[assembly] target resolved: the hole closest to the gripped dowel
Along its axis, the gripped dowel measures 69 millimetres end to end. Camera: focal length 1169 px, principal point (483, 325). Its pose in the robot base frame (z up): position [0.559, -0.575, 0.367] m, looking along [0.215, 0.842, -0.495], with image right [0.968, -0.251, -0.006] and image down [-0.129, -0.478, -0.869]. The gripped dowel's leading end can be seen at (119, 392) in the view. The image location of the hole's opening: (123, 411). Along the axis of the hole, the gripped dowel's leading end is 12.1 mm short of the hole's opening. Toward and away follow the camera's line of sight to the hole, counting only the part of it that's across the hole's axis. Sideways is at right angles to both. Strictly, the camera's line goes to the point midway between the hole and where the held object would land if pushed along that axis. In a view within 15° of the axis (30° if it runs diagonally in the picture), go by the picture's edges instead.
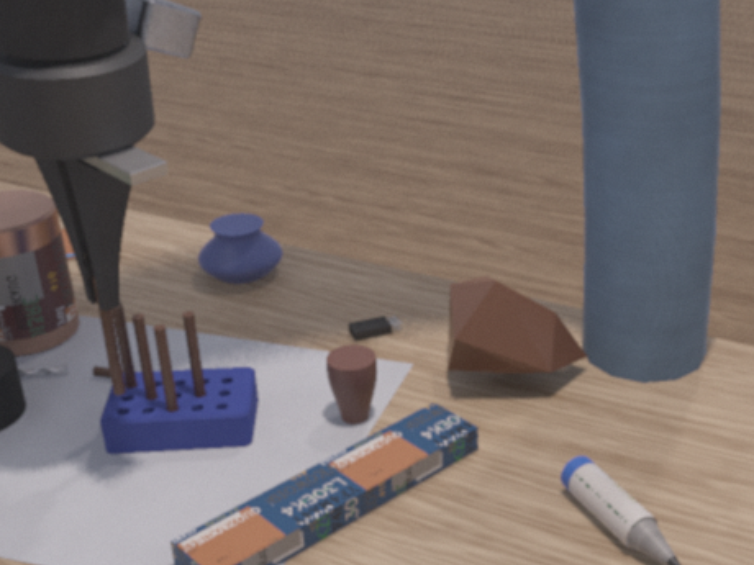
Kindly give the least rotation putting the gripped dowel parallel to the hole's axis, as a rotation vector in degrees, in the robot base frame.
[0, -1, 0]

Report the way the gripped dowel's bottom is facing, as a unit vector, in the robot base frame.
[-0.01, 0.00, -1.00]

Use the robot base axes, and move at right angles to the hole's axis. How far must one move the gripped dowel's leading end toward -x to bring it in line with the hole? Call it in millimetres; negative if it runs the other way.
0.0

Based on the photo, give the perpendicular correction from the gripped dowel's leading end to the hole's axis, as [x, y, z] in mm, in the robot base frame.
[0.0, 0.1, 0.0]
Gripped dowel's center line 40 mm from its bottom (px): (107, 325)
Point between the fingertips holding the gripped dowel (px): (104, 304)
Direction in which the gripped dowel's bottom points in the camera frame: [0.00, 0.87, 0.49]
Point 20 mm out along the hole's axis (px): (117, 379)
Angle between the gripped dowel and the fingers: 3.1 deg
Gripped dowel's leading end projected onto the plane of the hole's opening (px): (123, 411)
